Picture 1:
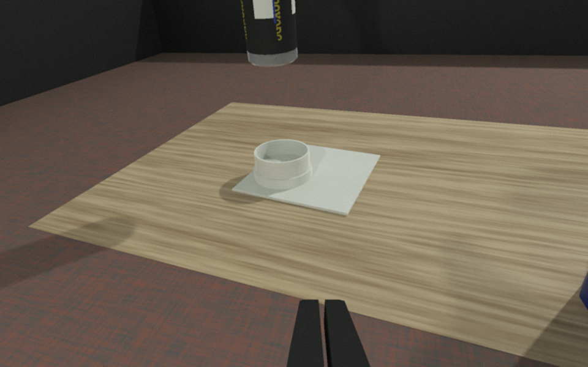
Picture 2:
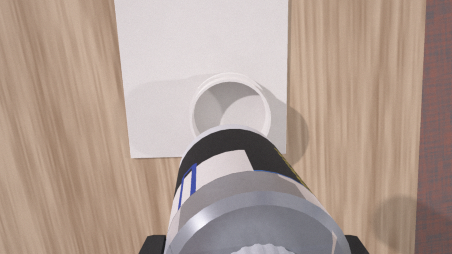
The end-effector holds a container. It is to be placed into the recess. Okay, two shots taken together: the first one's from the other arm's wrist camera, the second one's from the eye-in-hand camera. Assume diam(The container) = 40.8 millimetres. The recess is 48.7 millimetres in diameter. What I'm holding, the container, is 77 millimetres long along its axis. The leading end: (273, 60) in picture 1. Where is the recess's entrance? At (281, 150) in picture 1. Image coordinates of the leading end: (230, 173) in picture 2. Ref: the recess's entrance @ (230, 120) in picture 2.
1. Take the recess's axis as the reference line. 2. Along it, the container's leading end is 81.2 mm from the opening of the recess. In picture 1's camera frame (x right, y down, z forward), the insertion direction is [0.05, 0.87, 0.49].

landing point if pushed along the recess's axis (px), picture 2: (228, 124)
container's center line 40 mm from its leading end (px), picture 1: (268, 7)
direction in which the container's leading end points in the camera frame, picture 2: [-0.08, -0.22, 0.97]
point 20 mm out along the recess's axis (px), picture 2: (230, 127)
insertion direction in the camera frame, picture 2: [-0.01, -0.24, 0.97]
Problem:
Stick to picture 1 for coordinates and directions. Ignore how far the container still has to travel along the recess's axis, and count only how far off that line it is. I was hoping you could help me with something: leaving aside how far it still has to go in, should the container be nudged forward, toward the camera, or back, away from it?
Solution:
forward
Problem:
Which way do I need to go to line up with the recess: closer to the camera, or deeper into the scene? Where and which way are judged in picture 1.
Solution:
Closer to the camera.
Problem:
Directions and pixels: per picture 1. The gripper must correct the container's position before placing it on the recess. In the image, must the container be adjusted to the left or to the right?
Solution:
To the right
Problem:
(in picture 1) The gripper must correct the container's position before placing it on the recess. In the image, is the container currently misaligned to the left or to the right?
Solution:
To the left
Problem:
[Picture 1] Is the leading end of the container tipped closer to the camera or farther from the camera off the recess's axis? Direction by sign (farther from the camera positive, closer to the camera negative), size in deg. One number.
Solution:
4
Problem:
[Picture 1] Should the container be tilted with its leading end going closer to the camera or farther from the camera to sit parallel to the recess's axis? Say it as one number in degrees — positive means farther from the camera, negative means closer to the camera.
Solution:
-4
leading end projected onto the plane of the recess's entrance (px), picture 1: (279, 149)
